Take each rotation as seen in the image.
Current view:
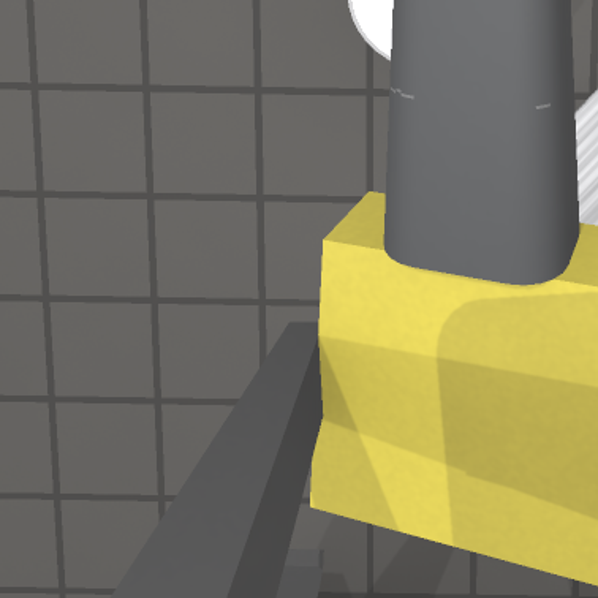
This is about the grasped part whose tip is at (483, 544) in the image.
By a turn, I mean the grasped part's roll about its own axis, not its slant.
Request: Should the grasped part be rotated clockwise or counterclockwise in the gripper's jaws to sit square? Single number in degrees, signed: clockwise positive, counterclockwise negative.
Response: -17
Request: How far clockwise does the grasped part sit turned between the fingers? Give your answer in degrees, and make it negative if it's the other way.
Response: 17
